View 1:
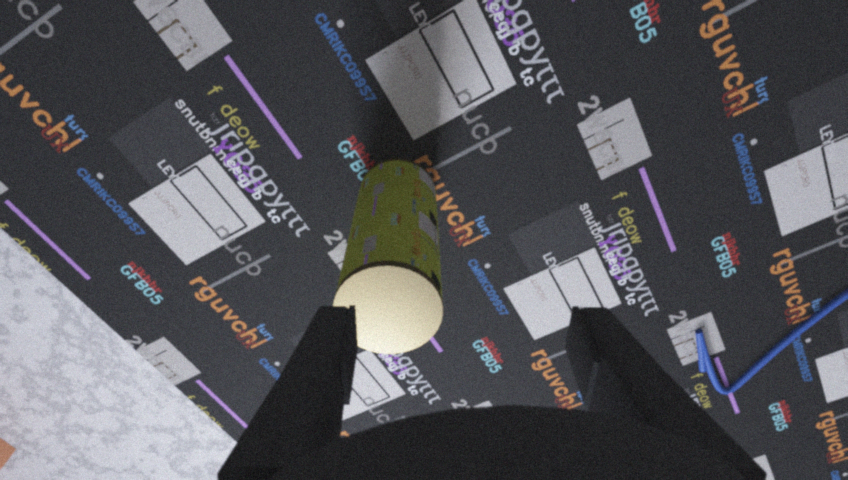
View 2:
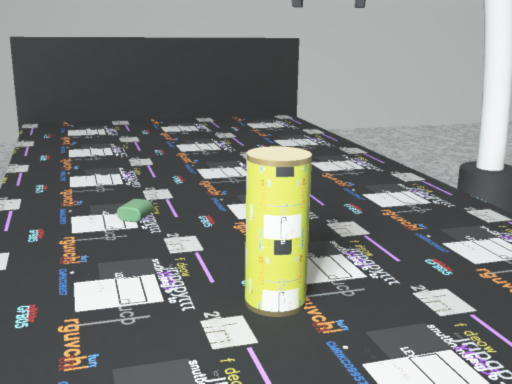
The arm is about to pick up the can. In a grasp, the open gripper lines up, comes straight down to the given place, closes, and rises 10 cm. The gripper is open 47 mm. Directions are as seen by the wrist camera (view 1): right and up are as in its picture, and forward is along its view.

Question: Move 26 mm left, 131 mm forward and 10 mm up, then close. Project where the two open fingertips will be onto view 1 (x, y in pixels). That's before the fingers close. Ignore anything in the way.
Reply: [335, 260] and [436, 261]

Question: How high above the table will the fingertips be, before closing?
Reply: 131 mm

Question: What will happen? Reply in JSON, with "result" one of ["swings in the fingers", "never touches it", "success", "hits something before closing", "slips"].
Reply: {"result": "slips"}
